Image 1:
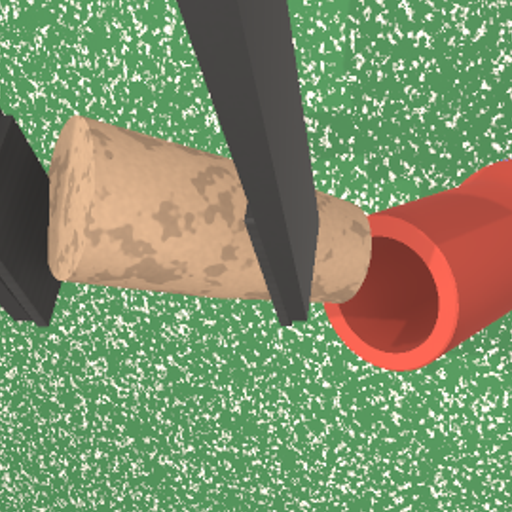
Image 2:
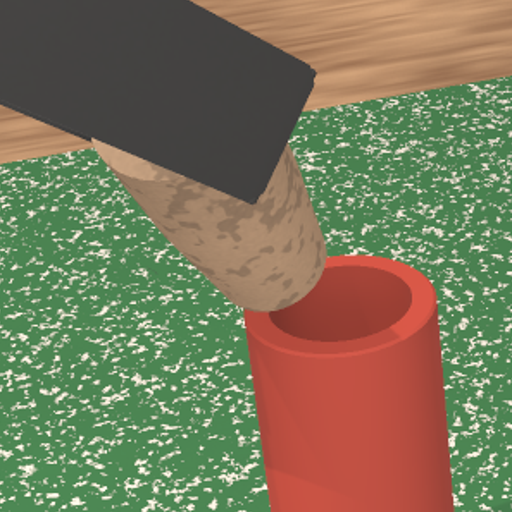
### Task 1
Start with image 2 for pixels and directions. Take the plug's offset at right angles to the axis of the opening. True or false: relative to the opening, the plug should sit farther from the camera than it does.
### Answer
True

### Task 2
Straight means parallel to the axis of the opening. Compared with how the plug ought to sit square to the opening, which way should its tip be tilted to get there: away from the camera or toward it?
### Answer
Toward it

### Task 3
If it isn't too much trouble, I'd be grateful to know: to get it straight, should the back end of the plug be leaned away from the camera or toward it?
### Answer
Away

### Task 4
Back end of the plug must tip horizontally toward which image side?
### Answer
Right

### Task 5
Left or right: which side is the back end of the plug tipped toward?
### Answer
Left

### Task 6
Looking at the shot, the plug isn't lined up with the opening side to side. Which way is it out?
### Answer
Left
